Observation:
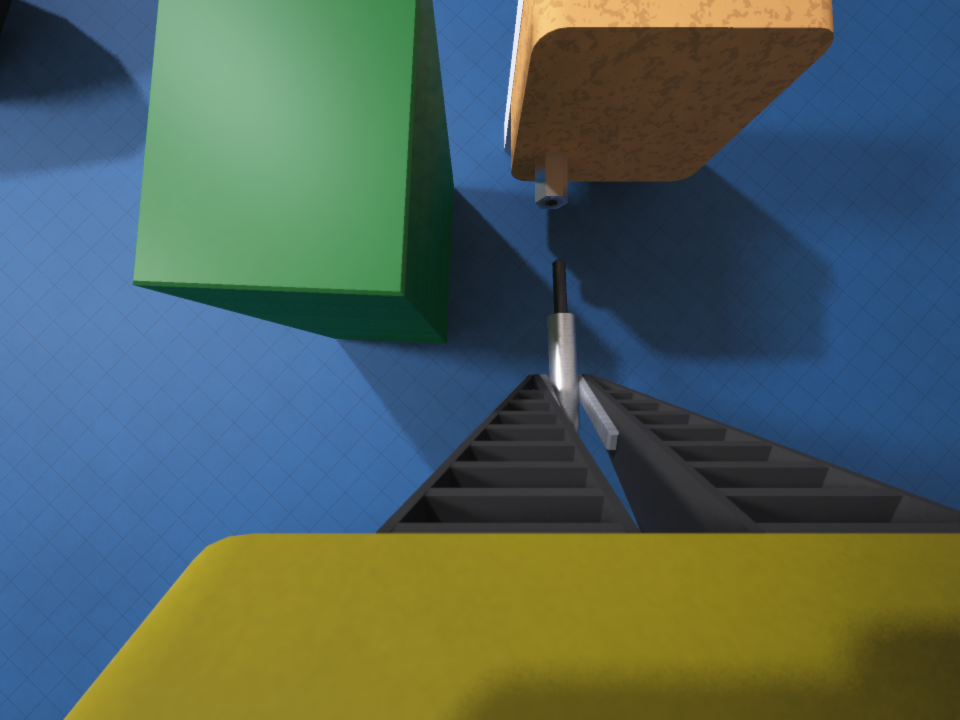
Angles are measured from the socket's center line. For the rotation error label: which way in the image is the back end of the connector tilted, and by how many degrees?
Right, 2°
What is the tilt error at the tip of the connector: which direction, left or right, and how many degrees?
Left, 2°
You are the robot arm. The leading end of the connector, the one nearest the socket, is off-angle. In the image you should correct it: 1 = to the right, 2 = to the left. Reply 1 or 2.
1
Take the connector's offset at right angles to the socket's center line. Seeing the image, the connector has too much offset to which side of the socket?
The right
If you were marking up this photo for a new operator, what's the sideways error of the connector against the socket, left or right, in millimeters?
Right, 2.0 mm
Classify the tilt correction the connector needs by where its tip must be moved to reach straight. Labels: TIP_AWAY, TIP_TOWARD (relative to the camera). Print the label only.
TIP_TOWARD
